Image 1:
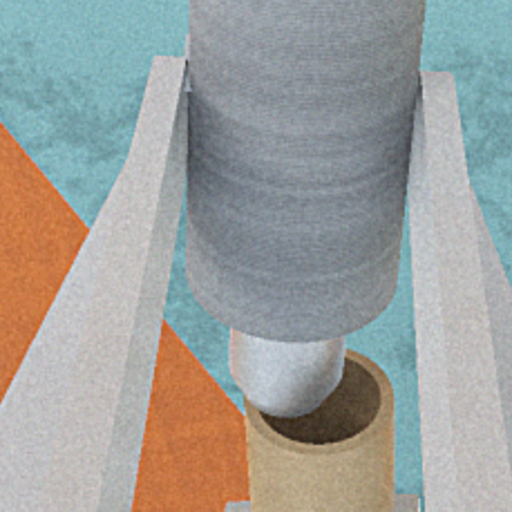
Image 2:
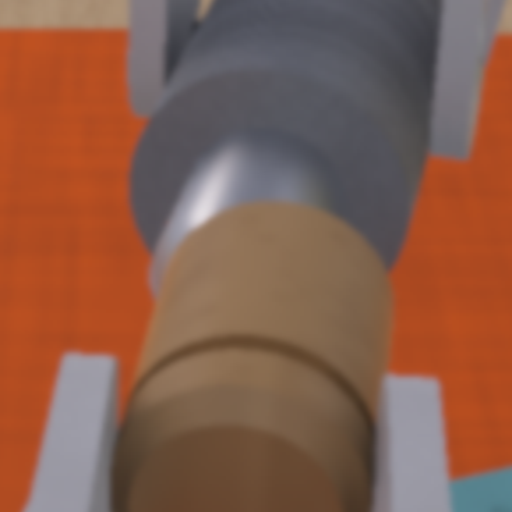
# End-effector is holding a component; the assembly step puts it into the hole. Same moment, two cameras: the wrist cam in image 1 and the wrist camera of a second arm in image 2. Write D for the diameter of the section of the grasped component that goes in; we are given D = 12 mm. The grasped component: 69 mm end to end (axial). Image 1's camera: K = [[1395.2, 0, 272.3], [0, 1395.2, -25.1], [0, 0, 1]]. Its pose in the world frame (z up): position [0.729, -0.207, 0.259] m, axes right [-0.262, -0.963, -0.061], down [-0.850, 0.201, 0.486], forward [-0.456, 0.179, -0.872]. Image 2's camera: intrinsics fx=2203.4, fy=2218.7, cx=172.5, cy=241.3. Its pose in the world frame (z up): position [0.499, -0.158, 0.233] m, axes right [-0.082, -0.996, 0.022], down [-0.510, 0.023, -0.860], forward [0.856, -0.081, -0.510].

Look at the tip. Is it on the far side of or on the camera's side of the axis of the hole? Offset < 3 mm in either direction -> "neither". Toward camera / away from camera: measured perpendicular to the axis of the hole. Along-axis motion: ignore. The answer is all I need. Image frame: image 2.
neither
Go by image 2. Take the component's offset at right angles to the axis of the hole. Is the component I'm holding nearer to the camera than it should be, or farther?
It's farther than it should be.
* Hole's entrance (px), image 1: (318, 397)
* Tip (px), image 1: (285, 386)
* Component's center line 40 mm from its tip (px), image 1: (303, 63)
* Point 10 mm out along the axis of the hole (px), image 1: (316, 324)
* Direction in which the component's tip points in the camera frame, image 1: [-0.04, 0.88, 0.47]
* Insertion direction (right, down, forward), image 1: [0.04, 0.88, 0.46]
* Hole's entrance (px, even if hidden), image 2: (277, 304)
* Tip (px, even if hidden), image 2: (224, 308)
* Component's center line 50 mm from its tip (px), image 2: (338, 20)
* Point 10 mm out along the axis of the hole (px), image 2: (291, 232)
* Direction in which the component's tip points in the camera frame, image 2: [-0.22, 0.47, -0.85]
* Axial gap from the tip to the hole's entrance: 0.4 mm
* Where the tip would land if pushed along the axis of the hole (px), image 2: (223, 312)
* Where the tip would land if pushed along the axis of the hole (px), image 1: (285, 389)
